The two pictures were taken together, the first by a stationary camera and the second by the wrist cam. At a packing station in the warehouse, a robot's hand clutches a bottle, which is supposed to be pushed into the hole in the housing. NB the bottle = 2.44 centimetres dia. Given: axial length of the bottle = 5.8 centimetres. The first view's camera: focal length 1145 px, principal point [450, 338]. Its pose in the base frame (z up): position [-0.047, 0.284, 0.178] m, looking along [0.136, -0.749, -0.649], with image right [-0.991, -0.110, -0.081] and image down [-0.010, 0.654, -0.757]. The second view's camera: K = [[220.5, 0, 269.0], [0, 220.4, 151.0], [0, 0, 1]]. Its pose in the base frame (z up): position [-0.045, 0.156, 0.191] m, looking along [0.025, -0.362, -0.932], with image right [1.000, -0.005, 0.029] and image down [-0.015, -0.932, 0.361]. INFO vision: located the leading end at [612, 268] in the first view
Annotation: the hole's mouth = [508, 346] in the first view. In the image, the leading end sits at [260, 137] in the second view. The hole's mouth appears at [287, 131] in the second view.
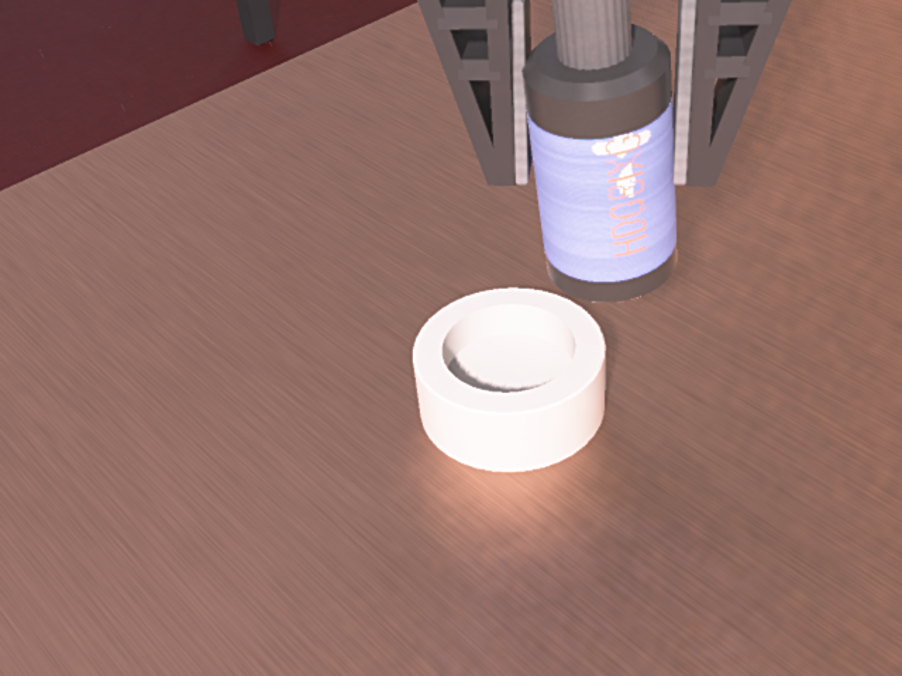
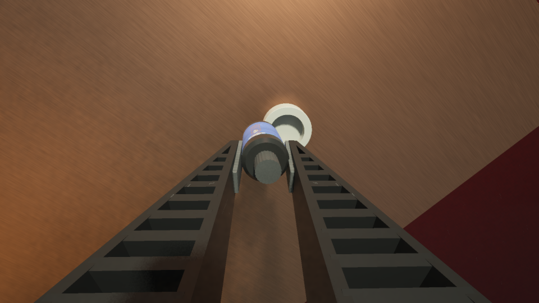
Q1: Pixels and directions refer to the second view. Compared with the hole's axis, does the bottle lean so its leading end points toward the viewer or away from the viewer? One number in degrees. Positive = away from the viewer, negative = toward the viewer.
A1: 1

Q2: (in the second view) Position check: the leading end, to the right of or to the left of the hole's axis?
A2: left

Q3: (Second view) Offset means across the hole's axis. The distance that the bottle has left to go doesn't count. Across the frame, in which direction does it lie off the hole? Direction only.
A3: left

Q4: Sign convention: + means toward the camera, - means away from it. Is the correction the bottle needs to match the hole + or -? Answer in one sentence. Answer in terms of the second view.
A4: The correction is -.

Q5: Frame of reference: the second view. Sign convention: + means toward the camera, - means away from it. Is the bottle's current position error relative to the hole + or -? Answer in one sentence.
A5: The error is +.
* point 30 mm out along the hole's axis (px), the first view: [500, 227]
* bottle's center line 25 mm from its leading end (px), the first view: [603, 157]
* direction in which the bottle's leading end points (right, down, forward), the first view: [0.16, 0.73, 0.66]
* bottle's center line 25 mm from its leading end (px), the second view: [263, 148]
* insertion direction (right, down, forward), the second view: [-0.03, -0.36, 0.93]
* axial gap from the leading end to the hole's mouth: 23 mm
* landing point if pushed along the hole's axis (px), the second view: [260, 128]
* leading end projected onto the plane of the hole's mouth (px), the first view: [610, 357]

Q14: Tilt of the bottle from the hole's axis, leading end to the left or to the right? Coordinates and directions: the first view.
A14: right

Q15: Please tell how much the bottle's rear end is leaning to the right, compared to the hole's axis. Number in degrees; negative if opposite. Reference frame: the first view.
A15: -4
